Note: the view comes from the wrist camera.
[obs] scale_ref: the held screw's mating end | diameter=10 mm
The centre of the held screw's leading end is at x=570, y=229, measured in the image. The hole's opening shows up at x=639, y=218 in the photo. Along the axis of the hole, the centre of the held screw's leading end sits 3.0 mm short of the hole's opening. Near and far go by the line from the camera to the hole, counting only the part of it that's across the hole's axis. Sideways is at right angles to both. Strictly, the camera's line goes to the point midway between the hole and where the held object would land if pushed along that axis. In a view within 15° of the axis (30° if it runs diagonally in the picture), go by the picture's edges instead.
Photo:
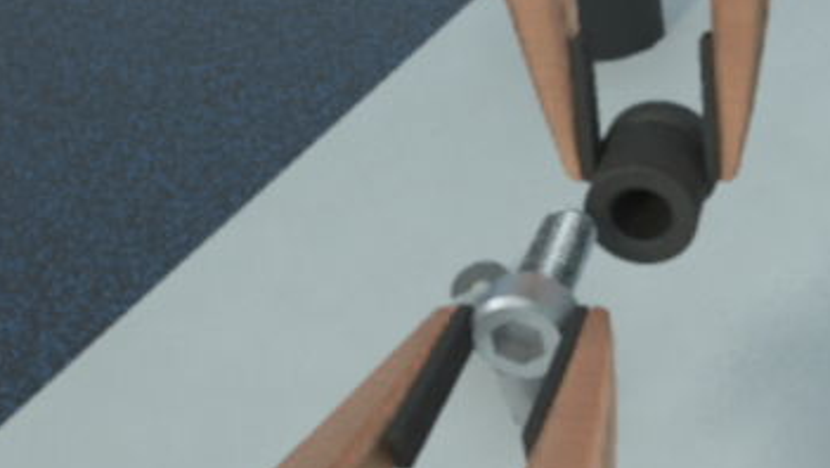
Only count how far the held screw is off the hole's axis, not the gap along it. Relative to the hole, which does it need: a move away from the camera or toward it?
toward

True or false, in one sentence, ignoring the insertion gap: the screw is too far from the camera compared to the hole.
True, it is too far from the camera.

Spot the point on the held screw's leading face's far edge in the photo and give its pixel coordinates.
x=562, y=249

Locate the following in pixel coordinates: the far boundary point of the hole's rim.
x=629, y=241

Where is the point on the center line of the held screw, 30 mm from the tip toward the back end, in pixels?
x=519, y=339

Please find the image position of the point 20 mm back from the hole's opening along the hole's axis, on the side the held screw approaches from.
x=615, y=286

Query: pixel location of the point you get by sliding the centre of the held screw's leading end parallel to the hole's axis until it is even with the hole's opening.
x=574, y=220

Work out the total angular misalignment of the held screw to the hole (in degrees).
0°
